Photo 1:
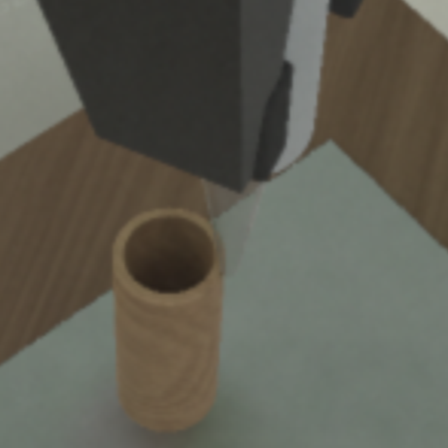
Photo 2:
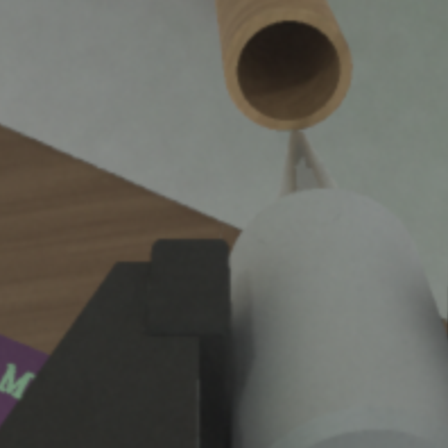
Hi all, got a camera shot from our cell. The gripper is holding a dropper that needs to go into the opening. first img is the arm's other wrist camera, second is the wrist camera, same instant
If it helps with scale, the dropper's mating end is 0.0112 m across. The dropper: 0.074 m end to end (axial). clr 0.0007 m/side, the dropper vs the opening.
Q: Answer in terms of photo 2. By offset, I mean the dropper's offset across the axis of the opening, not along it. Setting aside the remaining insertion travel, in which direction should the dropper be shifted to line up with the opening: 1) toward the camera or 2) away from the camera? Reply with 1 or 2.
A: 1
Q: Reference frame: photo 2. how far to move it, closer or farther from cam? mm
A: closer, 8.5 mm
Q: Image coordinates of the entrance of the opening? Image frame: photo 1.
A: [169, 254]
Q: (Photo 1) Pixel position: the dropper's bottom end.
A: [229, 270]
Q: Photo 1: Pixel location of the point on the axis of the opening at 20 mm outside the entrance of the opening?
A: [170, 172]
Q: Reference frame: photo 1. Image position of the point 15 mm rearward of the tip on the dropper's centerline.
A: [232, 213]
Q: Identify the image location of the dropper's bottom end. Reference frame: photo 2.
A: [297, 138]
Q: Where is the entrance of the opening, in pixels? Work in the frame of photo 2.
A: [288, 70]
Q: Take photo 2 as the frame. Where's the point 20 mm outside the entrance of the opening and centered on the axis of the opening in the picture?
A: [305, 128]
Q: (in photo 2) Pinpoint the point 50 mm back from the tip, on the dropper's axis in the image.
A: [337, 350]
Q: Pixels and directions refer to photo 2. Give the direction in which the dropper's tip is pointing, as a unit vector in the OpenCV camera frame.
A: [0.00, -0.21, 0.98]
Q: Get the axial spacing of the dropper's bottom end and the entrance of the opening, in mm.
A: 0.2 mm
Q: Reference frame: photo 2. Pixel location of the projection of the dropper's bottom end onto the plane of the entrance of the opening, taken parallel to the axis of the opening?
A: [297, 138]
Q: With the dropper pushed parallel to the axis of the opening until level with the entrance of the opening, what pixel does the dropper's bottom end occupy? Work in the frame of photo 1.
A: [229, 270]
